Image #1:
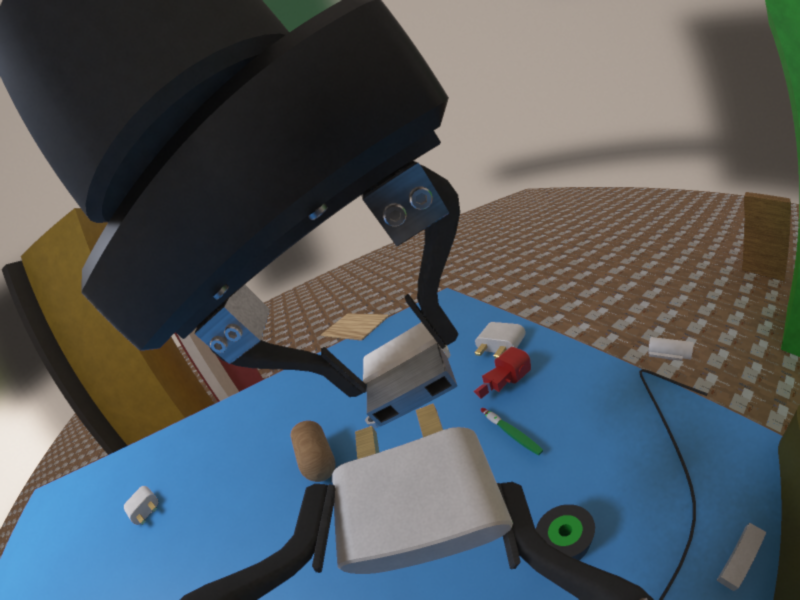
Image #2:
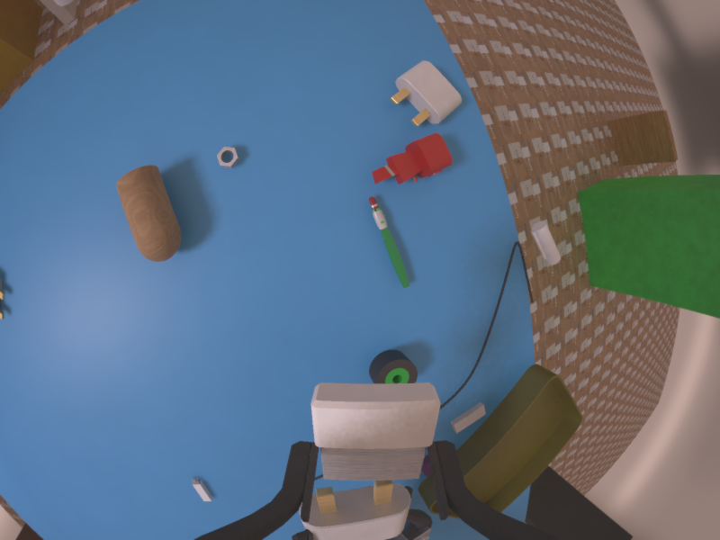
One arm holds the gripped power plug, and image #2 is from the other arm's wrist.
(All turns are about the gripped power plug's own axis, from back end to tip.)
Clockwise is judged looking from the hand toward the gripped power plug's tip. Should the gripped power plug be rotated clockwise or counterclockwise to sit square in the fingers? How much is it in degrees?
clockwise, 21°

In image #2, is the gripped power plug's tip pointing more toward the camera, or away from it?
toward
